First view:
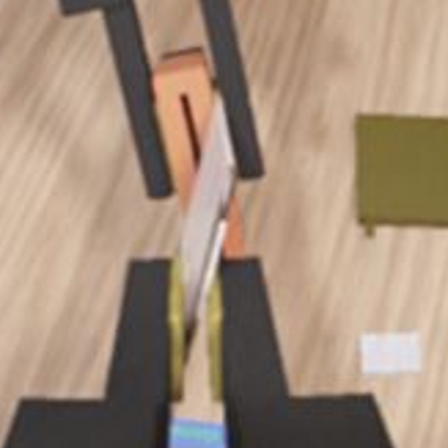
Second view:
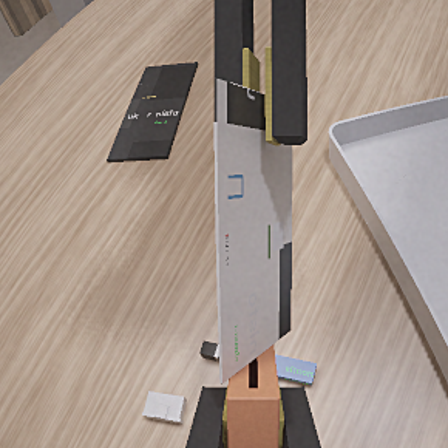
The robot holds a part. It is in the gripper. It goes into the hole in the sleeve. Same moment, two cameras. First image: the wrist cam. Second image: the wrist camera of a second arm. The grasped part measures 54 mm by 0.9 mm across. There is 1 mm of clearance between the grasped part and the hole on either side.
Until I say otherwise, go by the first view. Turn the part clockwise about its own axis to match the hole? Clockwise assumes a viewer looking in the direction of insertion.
No

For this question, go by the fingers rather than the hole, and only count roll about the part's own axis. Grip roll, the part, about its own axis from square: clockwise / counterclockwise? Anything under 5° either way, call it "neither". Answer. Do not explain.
Clockwise
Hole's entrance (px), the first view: (204,188)
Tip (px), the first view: (195,188)
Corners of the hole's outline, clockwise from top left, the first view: (178,94), (188,92), (229,276), (220,278)
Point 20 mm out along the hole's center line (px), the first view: (205,210)
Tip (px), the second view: (260,353)
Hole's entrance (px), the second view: (253,353)
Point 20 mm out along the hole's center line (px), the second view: (253,296)
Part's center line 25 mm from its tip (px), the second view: (260,281)
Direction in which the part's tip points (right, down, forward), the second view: [0.01, 0.96, 0.27]
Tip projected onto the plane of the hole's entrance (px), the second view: (260,354)
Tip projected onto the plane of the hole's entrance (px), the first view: (195,187)
